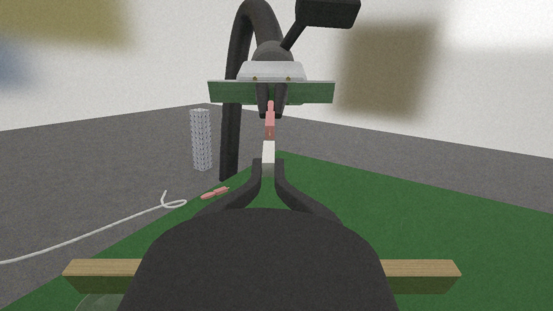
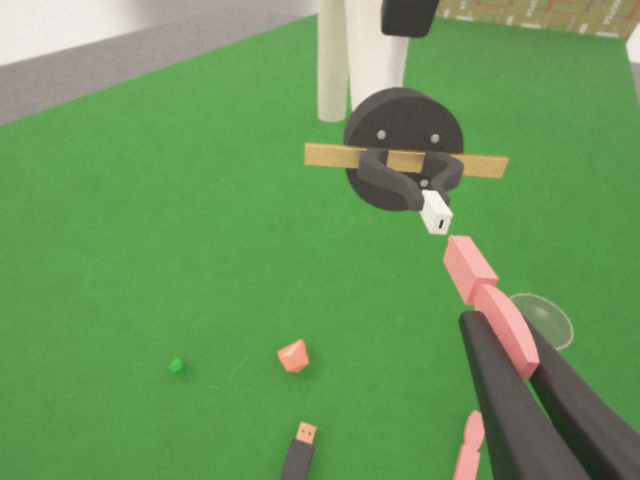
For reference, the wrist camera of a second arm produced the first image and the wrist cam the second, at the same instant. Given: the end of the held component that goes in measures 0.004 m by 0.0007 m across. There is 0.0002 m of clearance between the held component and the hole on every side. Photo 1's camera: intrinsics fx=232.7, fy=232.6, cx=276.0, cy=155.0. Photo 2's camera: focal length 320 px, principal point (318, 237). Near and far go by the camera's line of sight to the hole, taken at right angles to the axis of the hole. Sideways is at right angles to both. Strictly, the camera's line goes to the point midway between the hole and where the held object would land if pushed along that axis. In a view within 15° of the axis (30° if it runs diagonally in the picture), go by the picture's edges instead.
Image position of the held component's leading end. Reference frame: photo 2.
(449, 238)
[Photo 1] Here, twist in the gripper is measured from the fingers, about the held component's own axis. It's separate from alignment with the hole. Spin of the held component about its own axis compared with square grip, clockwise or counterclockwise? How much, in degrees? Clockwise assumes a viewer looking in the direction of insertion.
Can't tell exactly from this view: somewhere between 18 degrees clockwise and 11 degrees counterclockwise. I'd look again from closer, or from another side.
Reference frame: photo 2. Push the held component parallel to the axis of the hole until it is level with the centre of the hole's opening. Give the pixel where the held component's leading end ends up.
(441, 224)
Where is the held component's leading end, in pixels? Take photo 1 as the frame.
(269, 137)
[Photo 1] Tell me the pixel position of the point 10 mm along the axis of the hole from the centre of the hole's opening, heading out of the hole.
(269, 139)
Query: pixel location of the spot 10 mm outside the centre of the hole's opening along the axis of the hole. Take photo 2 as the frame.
(448, 236)
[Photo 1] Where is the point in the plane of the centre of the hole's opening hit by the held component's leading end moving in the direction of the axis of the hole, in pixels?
(269, 147)
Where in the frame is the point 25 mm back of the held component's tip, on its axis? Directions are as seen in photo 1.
(270, 121)
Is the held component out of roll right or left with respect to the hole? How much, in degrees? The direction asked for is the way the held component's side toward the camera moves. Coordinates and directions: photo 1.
Can't tell exactly from this view: probably between 13 degrees left and 16 degrees right. I'd look again from closer, or from another side.
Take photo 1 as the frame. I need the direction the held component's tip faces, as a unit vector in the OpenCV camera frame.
[0.00, 0.57, -0.82]
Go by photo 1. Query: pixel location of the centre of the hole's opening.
(269, 147)
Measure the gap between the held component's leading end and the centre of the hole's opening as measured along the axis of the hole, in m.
0.0119
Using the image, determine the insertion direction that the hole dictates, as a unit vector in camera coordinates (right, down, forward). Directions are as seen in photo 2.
[0.04, -0.52, 0.85]
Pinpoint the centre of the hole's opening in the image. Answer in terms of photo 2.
(441, 224)
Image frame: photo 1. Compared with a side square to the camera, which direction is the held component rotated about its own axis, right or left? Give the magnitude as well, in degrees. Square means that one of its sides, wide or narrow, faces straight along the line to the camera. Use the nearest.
Unclear from this view: somewhere between 27 degrees left and 18 degrees right. A closer look or another angle would help.
